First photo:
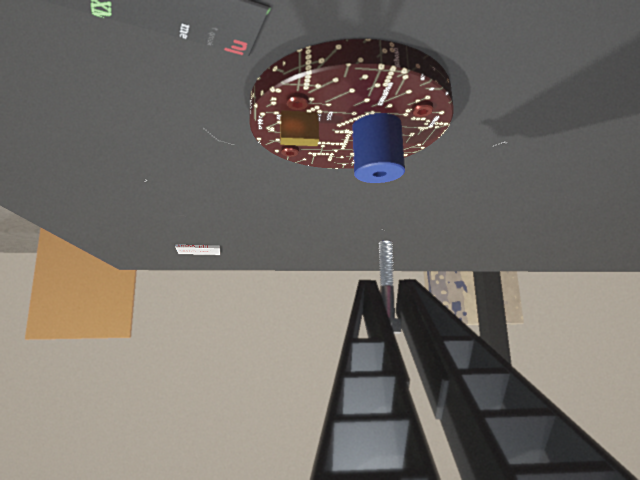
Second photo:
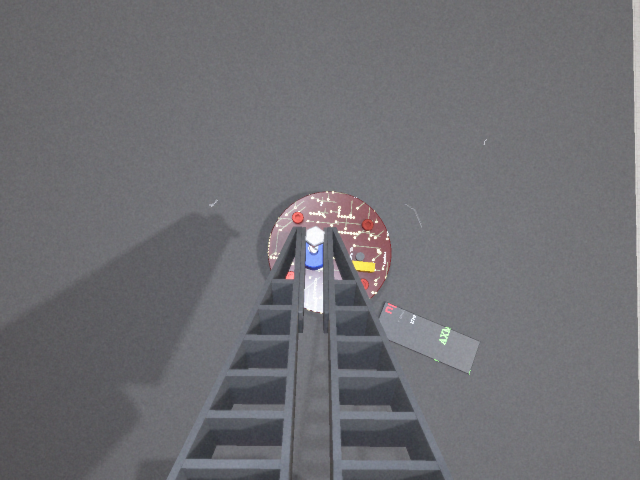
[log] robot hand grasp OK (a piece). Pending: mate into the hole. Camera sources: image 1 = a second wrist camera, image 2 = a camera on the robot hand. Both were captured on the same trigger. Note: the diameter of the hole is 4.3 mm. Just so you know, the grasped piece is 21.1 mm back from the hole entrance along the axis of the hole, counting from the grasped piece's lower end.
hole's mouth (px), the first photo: (379, 174)
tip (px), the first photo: (385, 241)
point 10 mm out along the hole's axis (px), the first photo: (381, 206)
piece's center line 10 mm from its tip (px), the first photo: (386, 277)
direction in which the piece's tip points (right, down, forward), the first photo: [0.01, -0.98, 0.21]
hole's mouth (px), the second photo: (313, 250)
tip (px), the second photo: (313, 248)
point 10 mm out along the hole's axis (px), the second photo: (313, 247)
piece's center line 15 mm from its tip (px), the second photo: (314, 241)
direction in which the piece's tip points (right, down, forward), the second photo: [-0.04, 0.19, 0.98]
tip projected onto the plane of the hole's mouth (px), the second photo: (313, 254)
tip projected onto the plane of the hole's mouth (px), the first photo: (381, 171)
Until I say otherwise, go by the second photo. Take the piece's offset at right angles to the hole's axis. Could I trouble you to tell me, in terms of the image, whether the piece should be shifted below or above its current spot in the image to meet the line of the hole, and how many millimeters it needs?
Above, 1.7 mm
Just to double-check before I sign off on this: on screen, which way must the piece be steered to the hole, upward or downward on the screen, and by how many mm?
Upward, 1.7 mm
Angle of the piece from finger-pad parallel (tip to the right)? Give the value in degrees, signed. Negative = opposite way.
-1
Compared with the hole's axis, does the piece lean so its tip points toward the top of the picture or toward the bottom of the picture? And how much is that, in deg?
1 deg down
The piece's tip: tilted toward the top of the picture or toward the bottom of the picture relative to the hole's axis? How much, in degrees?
1 deg down
